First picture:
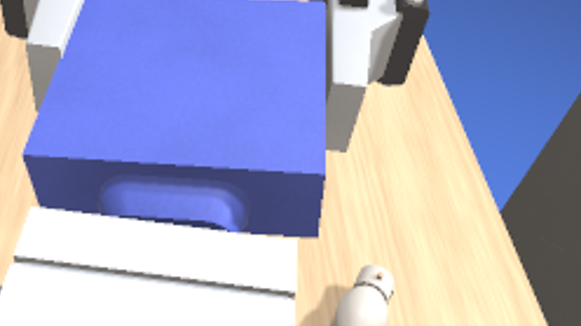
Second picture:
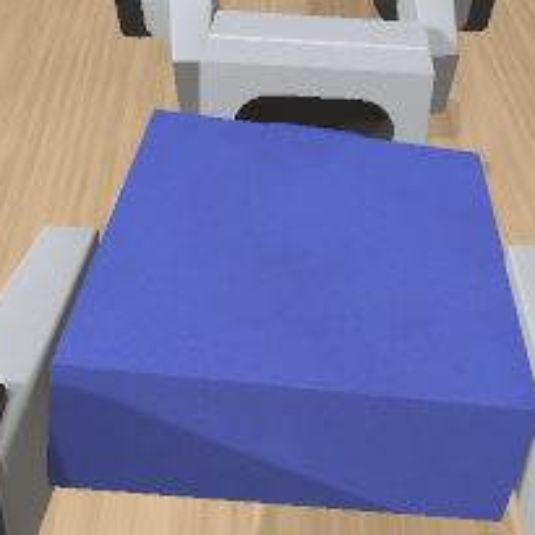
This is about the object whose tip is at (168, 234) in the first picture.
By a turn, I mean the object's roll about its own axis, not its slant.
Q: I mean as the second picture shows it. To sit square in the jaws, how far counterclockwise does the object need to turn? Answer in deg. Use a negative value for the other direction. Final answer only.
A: 6
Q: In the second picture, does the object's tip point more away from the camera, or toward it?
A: away
